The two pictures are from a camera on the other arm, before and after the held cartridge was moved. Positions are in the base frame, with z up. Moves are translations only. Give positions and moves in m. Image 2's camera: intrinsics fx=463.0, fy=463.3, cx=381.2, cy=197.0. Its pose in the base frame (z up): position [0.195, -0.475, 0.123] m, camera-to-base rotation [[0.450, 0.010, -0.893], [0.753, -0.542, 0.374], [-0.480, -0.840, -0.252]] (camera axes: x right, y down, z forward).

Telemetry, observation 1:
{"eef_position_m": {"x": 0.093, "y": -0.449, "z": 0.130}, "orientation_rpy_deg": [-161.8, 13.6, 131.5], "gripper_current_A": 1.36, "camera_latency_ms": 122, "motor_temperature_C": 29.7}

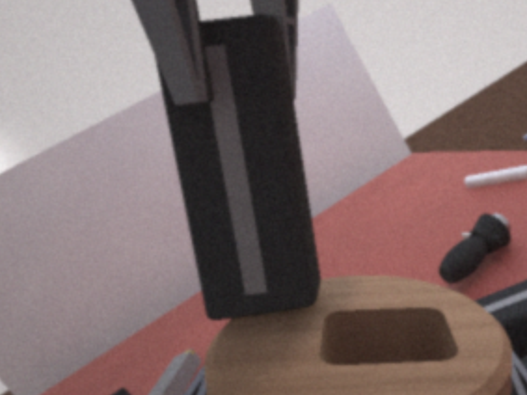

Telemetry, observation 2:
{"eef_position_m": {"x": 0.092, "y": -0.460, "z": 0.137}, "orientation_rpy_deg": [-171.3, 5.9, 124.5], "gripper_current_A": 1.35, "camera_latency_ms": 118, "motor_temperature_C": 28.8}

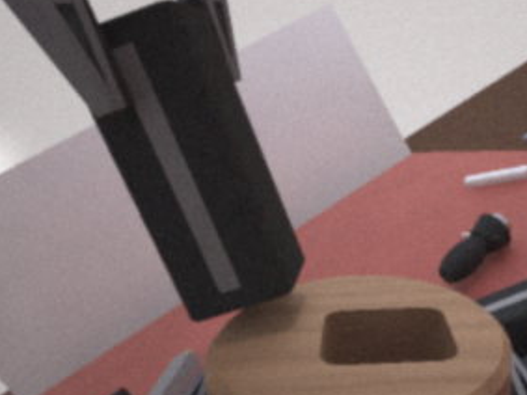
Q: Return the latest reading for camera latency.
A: 118 ms
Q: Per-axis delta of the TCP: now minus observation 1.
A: {"x": -0.001, "y": -0.011, "z": 0.007}
